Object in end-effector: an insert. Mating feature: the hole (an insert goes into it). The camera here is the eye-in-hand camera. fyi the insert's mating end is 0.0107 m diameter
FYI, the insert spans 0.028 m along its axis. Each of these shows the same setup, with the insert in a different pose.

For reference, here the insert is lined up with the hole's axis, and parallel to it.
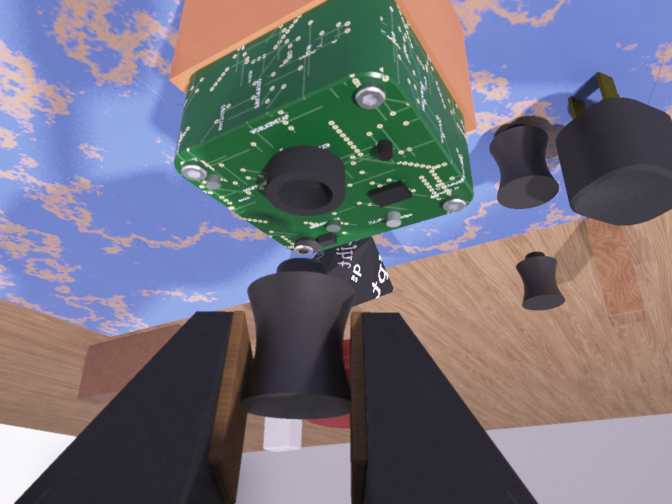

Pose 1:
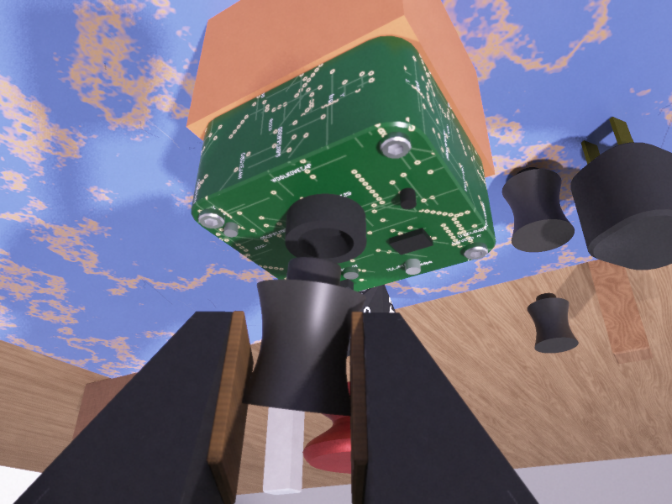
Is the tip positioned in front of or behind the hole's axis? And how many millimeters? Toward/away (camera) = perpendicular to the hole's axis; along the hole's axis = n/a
5.1 mm in front
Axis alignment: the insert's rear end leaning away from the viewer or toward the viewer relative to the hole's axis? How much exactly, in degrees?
17° away
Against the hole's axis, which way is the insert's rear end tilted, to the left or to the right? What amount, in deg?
6° left
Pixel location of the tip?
(315, 264)
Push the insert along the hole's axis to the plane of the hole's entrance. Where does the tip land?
(316, 230)
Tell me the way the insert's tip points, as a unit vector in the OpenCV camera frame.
[0.12, -0.96, 0.26]

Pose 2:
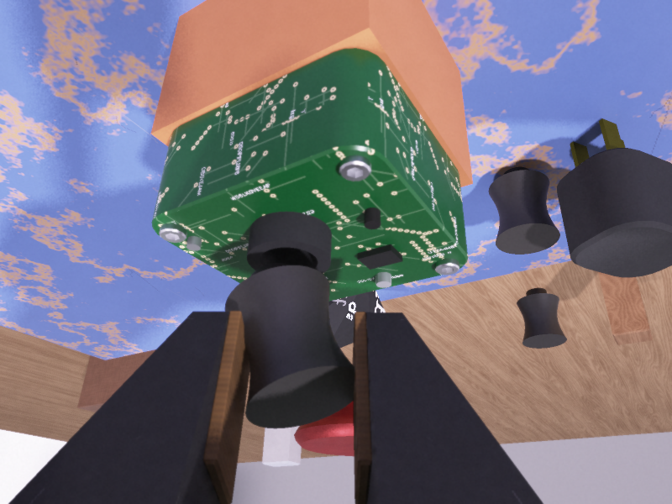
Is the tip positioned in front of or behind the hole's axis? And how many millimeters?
2.0 mm behind
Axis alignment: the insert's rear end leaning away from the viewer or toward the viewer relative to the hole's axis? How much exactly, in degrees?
13° toward
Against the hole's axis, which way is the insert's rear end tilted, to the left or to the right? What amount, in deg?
16° right
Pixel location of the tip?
(272, 278)
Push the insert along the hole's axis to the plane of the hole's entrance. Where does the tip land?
(273, 264)
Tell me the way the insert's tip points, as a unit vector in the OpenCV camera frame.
[-0.29, -0.74, 0.61]

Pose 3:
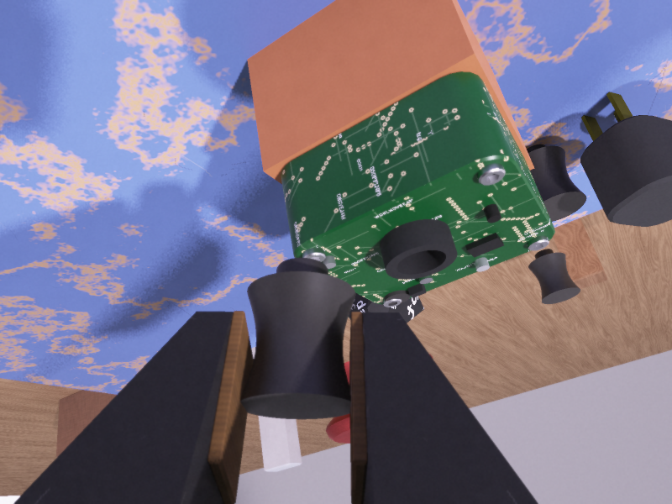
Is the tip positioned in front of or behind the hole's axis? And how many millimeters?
20.5 mm in front
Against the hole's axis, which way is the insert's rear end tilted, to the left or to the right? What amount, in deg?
10° left
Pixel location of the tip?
(302, 268)
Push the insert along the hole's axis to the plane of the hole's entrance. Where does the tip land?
(299, 248)
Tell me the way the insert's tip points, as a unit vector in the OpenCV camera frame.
[0.00, -0.88, 0.47]

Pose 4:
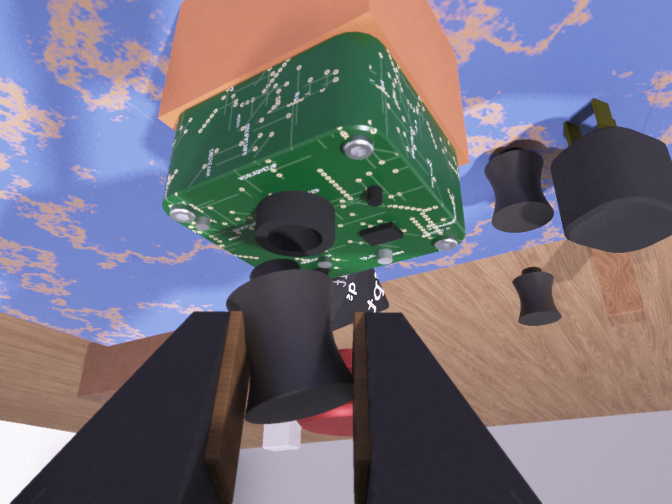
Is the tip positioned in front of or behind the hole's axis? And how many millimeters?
3.1 mm in front
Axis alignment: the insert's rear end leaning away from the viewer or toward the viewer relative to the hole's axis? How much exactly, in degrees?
3° toward
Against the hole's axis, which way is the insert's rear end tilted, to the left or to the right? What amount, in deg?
14° right
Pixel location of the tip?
(274, 271)
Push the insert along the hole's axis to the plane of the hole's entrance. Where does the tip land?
(277, 230)
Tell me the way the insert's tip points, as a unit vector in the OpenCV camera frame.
[-0.25, -0.85, 0.46]

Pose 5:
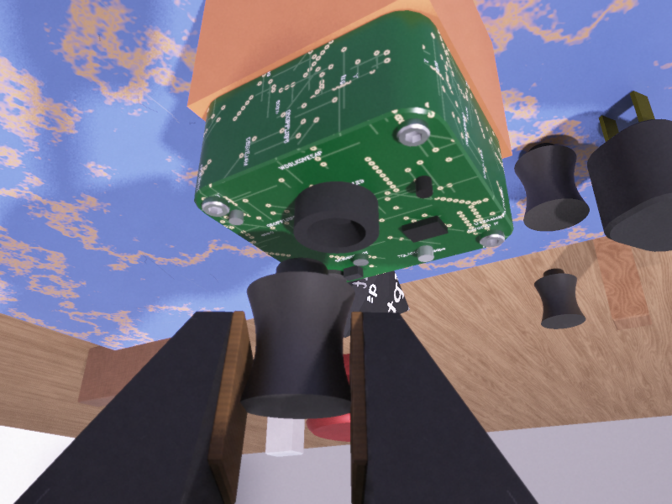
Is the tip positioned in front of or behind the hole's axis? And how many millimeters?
3.8 mm behind
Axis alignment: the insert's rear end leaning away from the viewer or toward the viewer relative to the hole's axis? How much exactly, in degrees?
1° away
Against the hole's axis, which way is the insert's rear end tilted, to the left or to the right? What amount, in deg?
0°
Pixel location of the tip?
(302, 268)
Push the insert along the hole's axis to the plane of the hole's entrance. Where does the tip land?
(303, 241)
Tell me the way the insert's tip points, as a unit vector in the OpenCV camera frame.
[0.00, -0.89, 0.46]

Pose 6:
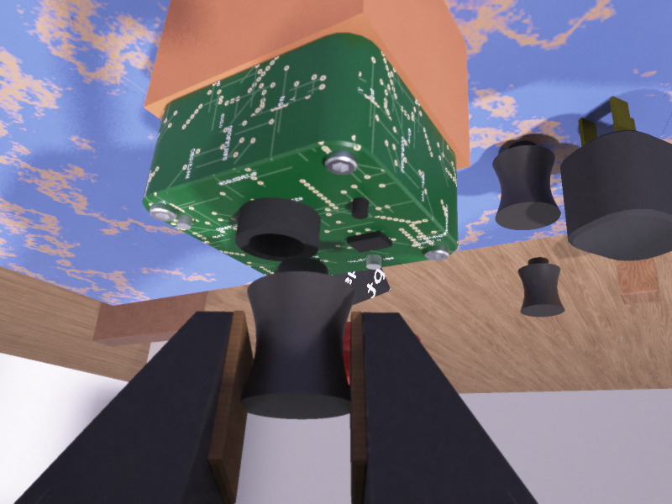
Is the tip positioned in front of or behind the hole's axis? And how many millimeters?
1.8 mm in front
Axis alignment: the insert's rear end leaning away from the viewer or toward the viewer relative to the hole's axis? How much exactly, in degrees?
5° toward
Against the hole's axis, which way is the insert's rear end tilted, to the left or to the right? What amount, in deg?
3° right
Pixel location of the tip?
(302, 268)
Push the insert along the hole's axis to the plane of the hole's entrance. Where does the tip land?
(304, 245)
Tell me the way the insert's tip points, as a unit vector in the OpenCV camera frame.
[0.00, -0.88, 0.47]

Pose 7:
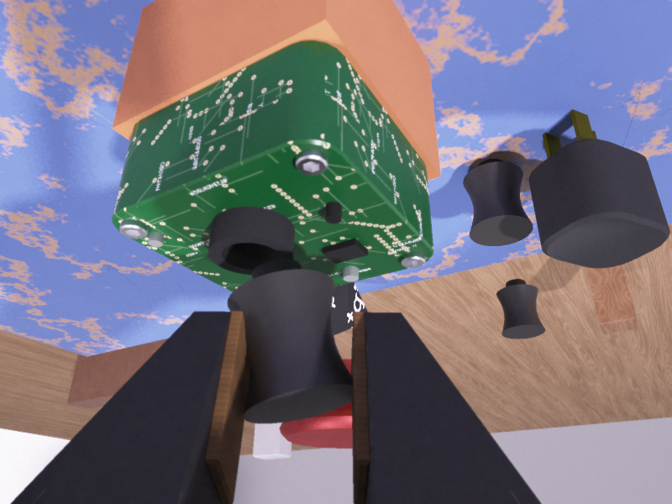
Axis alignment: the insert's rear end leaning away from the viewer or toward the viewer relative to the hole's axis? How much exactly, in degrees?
3° toward
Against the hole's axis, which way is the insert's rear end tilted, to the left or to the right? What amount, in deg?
13° right
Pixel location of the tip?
(276, 271)
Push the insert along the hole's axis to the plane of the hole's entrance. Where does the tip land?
(277, 257)
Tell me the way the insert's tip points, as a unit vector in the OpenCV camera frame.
[-0.22, -0.85, 0.47]
